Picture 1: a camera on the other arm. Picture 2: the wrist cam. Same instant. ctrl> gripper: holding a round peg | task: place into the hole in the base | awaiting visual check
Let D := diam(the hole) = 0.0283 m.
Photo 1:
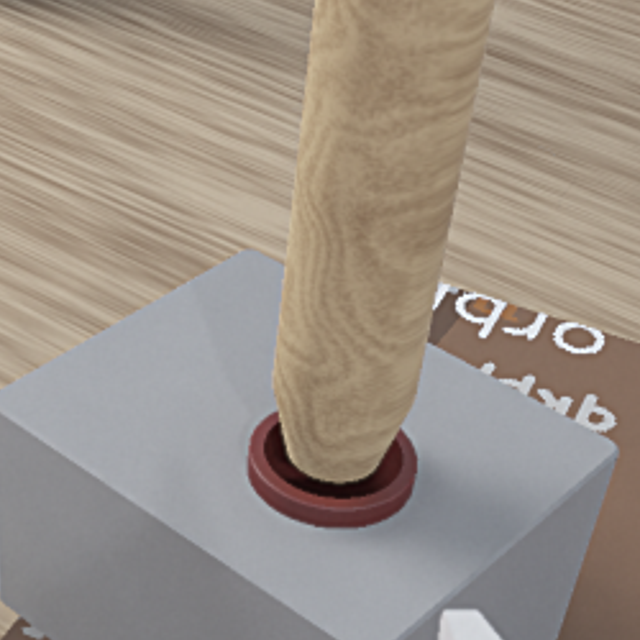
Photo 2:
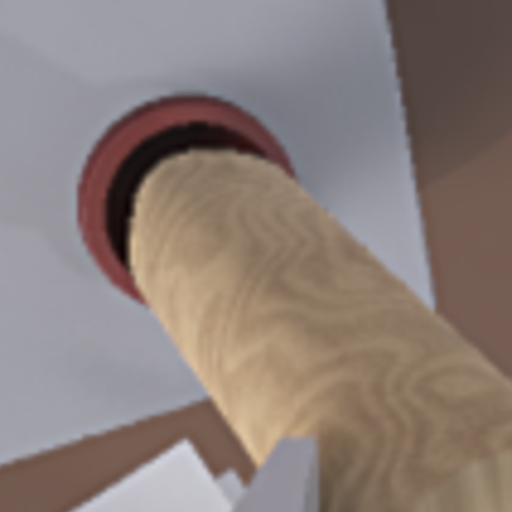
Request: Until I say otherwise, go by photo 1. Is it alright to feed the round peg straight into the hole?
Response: Yes. It's lined up and straight, so slide it straight in.
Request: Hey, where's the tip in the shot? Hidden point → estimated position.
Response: (333, 451)
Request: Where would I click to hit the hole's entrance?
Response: (333, 452)
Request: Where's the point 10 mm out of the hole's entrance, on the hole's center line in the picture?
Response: (339, 413)
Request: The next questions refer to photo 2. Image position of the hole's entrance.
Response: (194, 210)
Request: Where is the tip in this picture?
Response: (194, 210)
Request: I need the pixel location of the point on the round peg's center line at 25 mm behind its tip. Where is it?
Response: (240, 263)
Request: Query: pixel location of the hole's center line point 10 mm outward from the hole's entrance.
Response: (211, 230)
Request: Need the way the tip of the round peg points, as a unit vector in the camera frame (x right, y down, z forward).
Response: [-0.40, -0.39, 0.83]
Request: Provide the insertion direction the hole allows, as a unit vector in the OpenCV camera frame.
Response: [-0.40, -0.39, 0.83]
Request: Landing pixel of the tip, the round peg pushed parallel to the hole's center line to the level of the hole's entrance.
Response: (194, 210)
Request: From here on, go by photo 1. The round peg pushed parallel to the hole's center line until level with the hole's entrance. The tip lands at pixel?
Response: (333, 452)
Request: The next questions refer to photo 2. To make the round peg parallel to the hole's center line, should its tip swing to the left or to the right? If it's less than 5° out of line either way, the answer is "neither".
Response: neither
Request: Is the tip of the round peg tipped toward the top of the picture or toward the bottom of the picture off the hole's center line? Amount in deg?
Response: 0°
